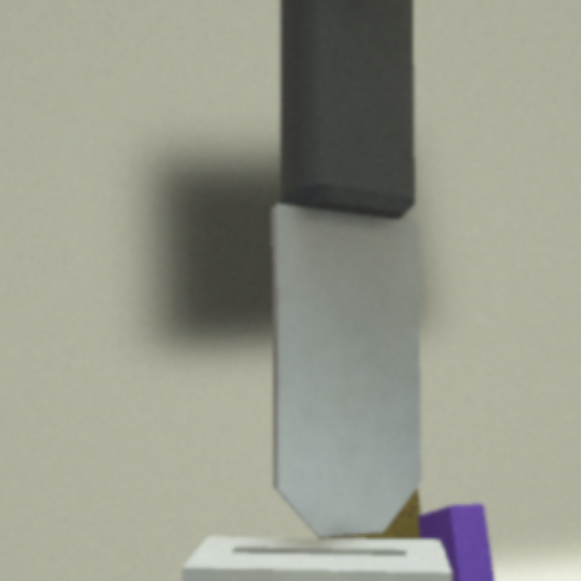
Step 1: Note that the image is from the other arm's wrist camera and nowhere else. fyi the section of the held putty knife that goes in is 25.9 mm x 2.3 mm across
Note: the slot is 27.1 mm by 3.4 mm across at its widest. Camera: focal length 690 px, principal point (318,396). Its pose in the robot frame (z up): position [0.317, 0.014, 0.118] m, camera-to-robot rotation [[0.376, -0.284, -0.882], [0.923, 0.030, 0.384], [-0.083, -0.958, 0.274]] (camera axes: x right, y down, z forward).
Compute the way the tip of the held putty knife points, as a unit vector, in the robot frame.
[-0.25, 0.02, -0.97]
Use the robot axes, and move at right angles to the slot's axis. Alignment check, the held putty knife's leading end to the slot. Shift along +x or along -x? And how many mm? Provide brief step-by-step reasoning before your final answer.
Move right ≈ -5.1 mm, along [0.40, 0.91, -0.09]
Move to the far side ≈ -5.1 mm, along [-0.85, 0.40, 0.34]
x: -5.1 × 0.4 + -5.1 × -0.85 = 2.3 mm
=> +x, 2.3 mm
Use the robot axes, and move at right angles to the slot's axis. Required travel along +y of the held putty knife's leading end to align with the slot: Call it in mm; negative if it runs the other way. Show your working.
Move right ≈ -5.1 mm, along [0.40, 0.91, -0.09]
Move to the far side ≈ -5.1 mm, along [-0.85, 0.40, 0.34]
y: -5.1 × 0.91 + -5.1 × 0.4 = -6.7 mm
=> -6.7
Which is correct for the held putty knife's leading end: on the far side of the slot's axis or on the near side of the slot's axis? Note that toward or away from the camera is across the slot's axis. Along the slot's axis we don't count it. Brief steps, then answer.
Tip at (350,533), slot at (318,551)
Gap along the axis ≈ 1.4 mm
Pushed straight in, it lands at (350,542)
Its miss has a component of 9.3 px to the far side
Scale that way ≈ 1.82 px/mm
Offset = 9.3 / 1.82 = 5.1 mm
=> Far side
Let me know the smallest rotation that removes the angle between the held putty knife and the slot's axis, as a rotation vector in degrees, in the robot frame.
[2, 6, 0]
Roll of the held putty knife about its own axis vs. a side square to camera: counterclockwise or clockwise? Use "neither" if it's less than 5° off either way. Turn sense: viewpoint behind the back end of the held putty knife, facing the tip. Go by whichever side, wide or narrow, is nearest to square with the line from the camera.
Counterclockwise
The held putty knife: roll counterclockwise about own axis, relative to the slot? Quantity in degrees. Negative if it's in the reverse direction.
28
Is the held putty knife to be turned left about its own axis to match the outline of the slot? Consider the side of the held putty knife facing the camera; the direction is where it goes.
Yes
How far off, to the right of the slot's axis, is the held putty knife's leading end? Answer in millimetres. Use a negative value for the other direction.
5.1
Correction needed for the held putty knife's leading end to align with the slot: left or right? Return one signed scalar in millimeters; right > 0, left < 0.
-5.1
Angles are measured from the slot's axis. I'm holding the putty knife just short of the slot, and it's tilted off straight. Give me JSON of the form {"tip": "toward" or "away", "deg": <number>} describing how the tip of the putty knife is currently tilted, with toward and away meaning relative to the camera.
{"tip": "toward", "deg": 6}
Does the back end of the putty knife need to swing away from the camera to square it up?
No
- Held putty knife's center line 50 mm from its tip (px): (348,229)
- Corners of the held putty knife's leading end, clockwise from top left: (316,535), (379,530), (383,531), (319,536)
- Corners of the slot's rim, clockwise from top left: (234,546), (405,549), (406,556), (230,553)
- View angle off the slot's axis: 73°
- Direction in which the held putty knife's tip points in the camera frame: [0.01, 1.00, -0.04]
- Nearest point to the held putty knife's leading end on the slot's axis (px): (318,542)
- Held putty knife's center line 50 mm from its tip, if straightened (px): (349,221)
